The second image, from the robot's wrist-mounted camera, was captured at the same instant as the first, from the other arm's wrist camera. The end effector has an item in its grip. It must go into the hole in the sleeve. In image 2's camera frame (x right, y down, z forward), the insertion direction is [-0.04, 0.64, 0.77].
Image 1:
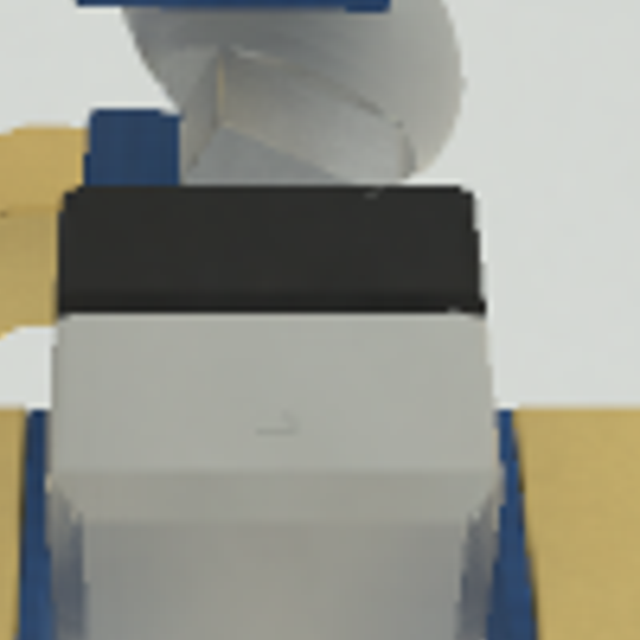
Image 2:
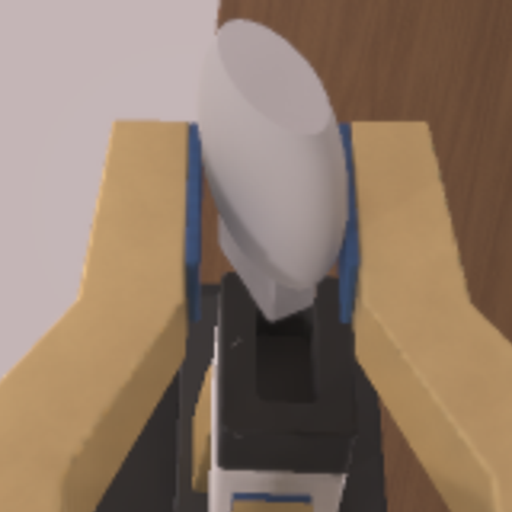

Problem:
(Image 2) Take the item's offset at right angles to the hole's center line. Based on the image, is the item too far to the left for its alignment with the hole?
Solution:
Yes

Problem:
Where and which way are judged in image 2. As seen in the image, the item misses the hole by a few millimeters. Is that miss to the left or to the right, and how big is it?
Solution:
To the left, 3.8 mm

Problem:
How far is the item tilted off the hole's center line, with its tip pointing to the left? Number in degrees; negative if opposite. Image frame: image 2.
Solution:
-4

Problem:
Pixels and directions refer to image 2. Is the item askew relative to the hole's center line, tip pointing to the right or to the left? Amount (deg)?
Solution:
right, 4 deg

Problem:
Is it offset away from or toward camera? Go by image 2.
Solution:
Away

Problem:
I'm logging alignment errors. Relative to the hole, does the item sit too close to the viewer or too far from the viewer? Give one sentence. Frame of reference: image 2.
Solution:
It sits too far from the viewer.

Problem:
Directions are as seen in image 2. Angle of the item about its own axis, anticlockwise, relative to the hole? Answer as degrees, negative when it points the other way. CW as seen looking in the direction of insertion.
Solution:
27

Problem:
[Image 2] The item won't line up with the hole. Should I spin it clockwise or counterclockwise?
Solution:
Spin it 27° clockwise.

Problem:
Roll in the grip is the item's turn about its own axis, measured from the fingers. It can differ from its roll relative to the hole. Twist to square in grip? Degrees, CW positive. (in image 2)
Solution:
+27°
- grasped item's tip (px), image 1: [289, 195]
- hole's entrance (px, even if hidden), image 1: [265, 288]
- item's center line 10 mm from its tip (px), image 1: [290, 100]
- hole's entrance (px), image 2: [287, 349]
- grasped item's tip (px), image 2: [265, 274]
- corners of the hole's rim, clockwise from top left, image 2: [255, 297], [316, 300], [320, 403], [255, 401]
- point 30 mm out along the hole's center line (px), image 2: [314, 186]
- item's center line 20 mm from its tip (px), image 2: [269, 153]
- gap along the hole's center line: 12.2 mm
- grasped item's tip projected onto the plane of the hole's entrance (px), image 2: [257, 336]
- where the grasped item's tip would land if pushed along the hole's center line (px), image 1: [293, 333]
